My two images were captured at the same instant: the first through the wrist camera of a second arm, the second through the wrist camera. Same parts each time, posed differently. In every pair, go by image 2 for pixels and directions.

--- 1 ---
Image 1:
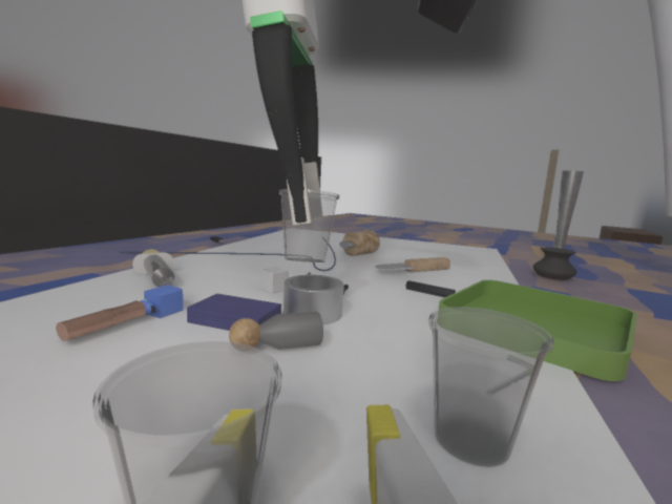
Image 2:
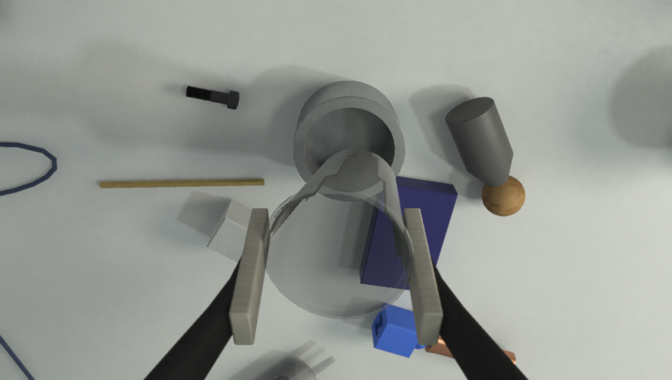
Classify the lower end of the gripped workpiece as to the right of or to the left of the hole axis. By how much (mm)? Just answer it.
right, 2 mm
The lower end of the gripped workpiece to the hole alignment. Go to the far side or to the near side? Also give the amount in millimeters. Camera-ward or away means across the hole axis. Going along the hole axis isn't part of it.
near side, 7 mm
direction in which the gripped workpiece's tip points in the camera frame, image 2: [0.16, -0.43, 0.89]
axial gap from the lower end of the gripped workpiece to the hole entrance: 17 mm

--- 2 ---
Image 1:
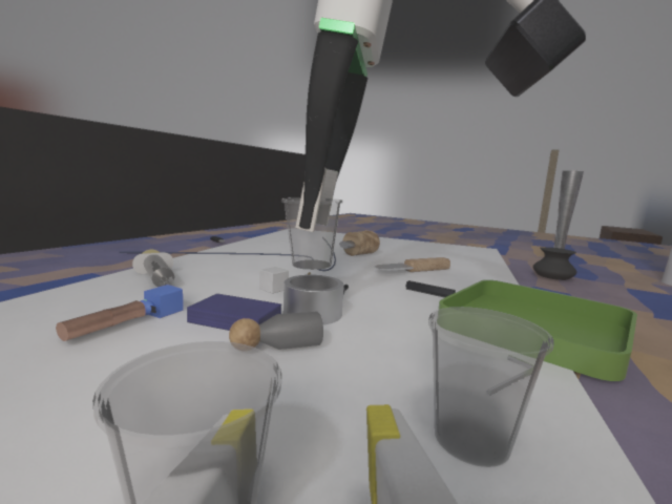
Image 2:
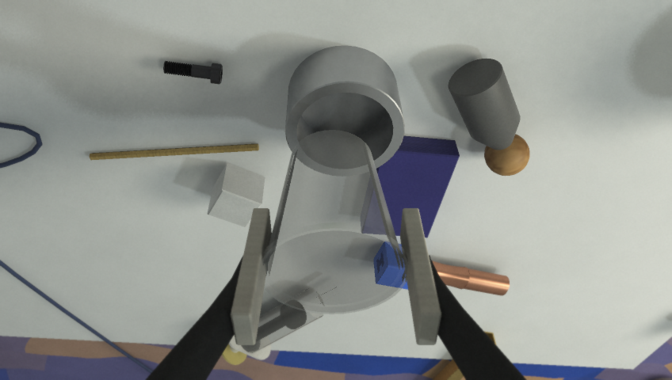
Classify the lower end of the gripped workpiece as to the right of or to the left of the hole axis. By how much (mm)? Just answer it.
left, 5 mm
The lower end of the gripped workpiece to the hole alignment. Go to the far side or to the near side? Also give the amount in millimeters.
near side, 3 mm
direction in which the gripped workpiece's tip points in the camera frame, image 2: [-0.02, -0.73, 0.69]
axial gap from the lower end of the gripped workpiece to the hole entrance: 12 mm
